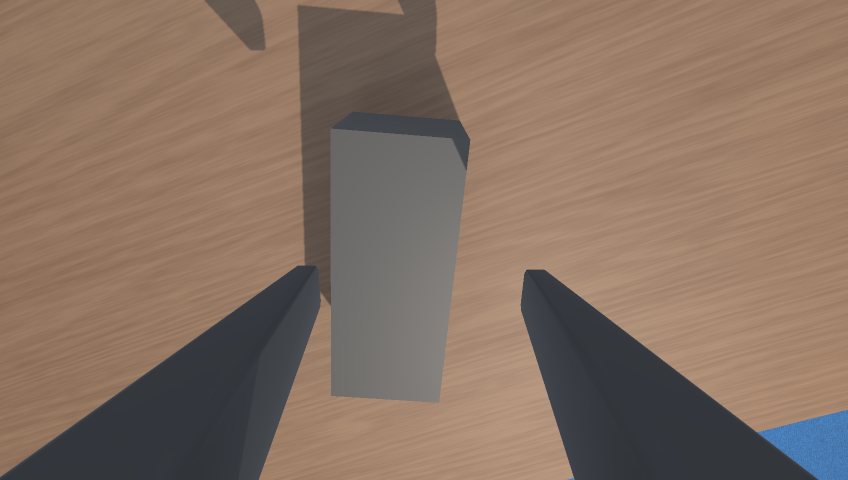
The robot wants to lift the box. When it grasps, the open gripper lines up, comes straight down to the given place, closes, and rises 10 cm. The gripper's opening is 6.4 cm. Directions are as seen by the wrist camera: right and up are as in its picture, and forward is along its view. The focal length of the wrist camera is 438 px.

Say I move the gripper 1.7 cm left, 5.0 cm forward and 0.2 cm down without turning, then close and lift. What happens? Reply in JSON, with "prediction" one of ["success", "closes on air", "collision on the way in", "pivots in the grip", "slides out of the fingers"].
{"prediction": "success"}

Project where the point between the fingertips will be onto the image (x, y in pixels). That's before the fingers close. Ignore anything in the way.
[383, 279]
